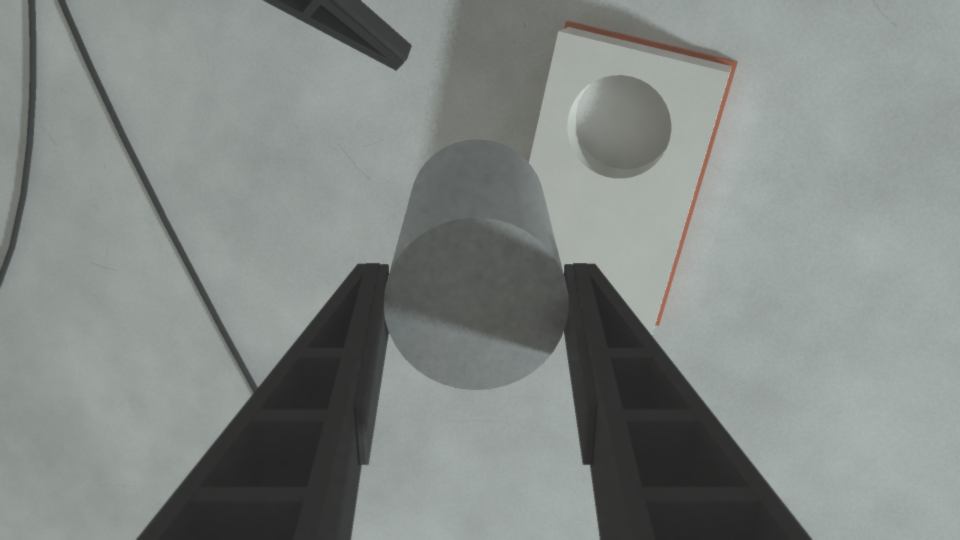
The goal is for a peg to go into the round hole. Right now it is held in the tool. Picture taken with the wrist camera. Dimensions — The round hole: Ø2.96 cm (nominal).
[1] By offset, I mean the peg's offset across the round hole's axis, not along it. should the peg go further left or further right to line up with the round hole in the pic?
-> further right

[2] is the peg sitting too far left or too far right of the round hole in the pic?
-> too far left

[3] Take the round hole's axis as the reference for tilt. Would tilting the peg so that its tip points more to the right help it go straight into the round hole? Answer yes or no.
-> yes

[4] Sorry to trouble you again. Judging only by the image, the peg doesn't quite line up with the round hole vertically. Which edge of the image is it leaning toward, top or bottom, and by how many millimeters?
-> Bottom, 3.6 mm
